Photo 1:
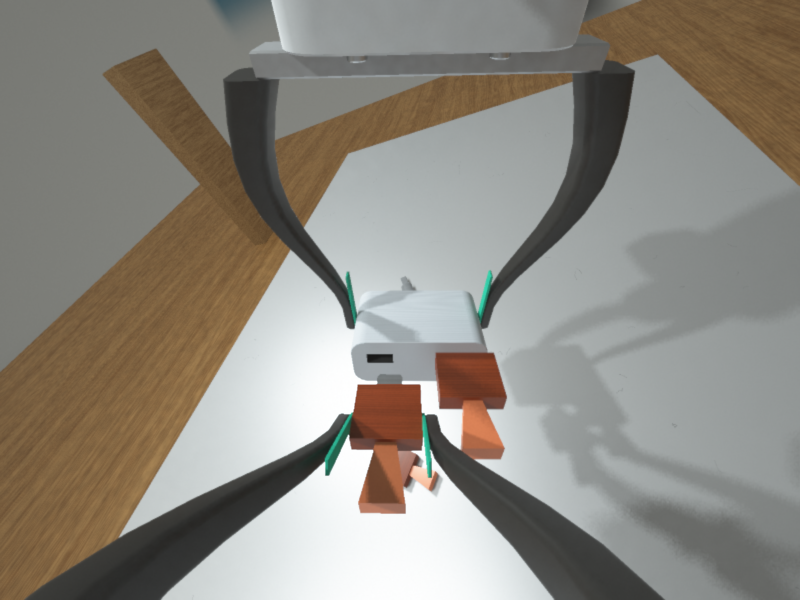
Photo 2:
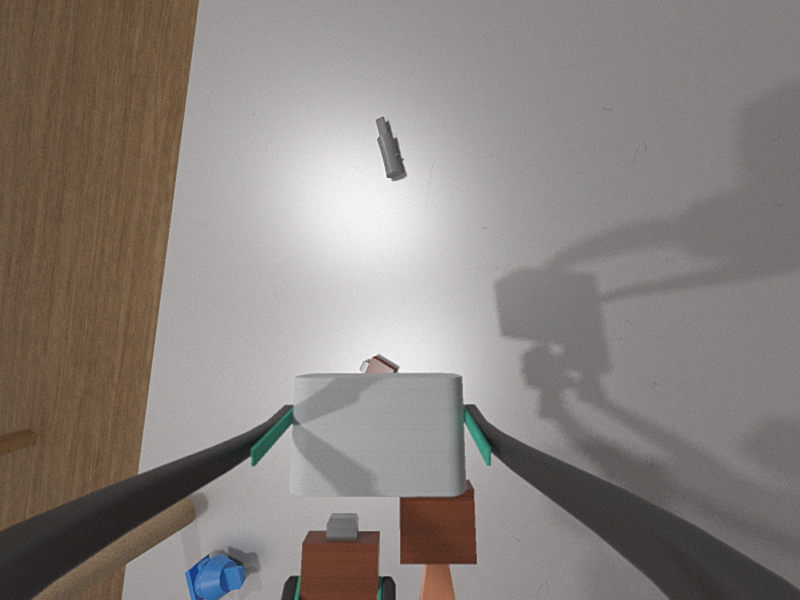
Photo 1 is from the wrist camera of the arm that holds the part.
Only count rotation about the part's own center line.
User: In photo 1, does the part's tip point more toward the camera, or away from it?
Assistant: Away
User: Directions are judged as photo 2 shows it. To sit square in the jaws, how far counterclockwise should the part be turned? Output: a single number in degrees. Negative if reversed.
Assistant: 0
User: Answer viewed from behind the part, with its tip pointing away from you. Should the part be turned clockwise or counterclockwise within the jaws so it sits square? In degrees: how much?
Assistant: 0°
